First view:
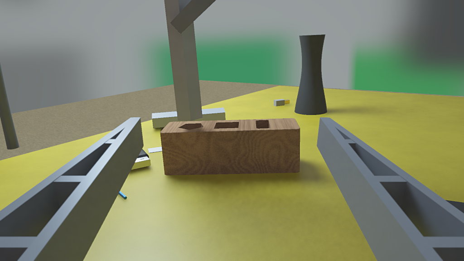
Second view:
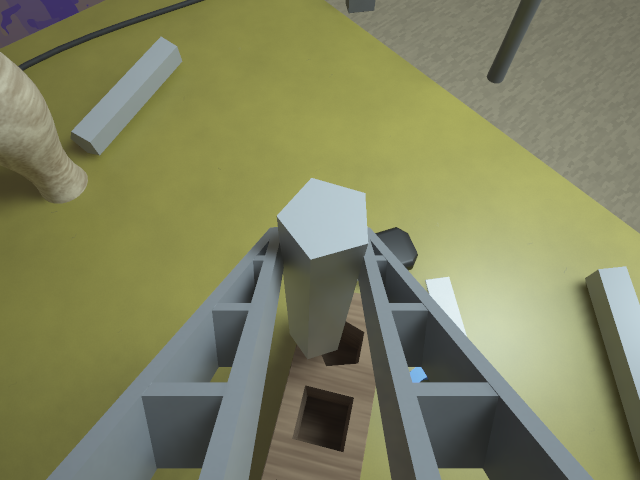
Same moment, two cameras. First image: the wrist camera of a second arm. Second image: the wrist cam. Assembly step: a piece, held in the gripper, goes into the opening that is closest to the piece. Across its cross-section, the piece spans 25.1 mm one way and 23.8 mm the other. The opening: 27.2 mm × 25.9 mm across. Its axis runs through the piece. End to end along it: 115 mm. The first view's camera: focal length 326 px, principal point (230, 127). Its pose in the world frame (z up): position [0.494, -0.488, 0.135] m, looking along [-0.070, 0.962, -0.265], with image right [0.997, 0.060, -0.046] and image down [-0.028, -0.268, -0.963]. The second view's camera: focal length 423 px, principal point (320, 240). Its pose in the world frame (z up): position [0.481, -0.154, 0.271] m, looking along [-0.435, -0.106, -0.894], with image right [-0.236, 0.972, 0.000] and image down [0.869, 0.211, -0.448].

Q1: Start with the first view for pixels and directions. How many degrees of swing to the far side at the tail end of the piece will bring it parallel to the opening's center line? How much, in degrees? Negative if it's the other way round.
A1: -2
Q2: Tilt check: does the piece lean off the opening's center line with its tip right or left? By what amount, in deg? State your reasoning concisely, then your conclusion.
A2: Tip at (190, 118)
50 mm back along its center line: (184, 68)
If it were straight, that would be at (186, 68)
The difference has a component of 1.1 px left
At about 1.03 px/mm, that's 1.1 / 1.03 = 1.1 mm
Its tail end leans asin(1.1 / 50) = 1° that way, so its tip points right
Answer: 1 degree right
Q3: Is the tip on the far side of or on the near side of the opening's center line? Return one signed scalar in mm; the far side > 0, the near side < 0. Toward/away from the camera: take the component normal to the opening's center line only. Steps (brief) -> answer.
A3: The first view: tip at (190, 118), opening at (191, 126)
The second view: tip at (315, 334), opening at (339, 342)
Let g be the gap along the axis, d the offset away from the first view's camera, and s the offset to the right in the first view
s ≈ -0.9 mm
In the first view it looks 8.2 mm out along the axis: 0.97 g + 0.25 d = 8.2
In the second view it looks -12.6 mm across the axis (right is positive): 0.99 d + 0.16 s = -12.6
Solving: g = 11.7 mm, d = -12.6 mm
Answer: -12.6
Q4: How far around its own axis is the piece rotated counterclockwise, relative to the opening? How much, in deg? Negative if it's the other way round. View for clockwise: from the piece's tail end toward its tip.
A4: 13
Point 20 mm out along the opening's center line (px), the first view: (190, 107)
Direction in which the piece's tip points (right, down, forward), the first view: [0.07, 0.97, 0.24]
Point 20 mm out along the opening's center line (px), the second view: (341, 332)
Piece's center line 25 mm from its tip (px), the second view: (317, 319)
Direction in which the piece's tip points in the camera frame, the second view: [-0.03, 0.47, 0.88]
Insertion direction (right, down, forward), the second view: [0.00, 0.45, 0.89]
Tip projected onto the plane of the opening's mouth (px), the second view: (316, 339)
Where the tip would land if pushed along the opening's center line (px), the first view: (190, 129)
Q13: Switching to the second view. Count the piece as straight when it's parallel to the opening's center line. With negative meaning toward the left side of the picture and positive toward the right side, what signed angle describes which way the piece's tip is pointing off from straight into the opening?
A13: -2°
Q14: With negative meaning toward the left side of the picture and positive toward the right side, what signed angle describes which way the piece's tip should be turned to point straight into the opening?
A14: +2°
